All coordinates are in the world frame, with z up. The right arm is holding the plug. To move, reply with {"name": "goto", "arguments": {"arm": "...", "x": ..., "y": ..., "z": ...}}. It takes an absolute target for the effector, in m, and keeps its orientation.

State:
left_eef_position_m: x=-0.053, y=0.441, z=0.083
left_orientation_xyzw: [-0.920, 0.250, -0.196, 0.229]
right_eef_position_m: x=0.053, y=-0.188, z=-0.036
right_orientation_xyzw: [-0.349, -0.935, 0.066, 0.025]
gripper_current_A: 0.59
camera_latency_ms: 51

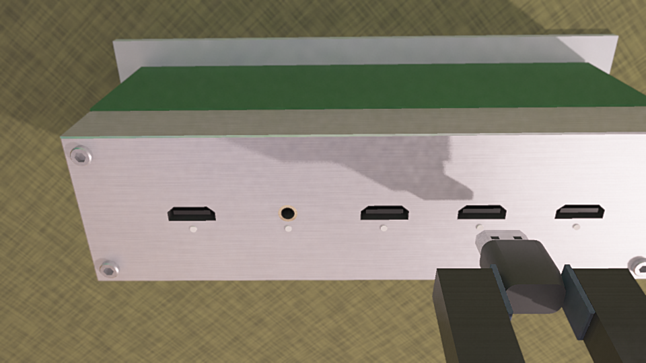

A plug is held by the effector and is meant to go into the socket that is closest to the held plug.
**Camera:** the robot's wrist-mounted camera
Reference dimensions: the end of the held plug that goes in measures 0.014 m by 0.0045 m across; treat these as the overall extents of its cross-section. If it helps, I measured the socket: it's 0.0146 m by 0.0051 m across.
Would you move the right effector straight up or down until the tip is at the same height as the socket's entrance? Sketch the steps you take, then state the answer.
Now at x=0.053, y=-0.188, z=-0.036
Move by x=0.000, y=0.000, z=-0.011
x: 0.053 + 0.000 = 0.053
y: -0.188 + 0.000 = -0.188
z: -0.036 - 0.011 = -0.047
Final answer: {"name": "goto", "arguments": {"arm": "right", "x": 0.053, "y": -0.188, "z": -0.047}}

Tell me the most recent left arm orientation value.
[-0.920, 0.250, -0.196, 0.229]
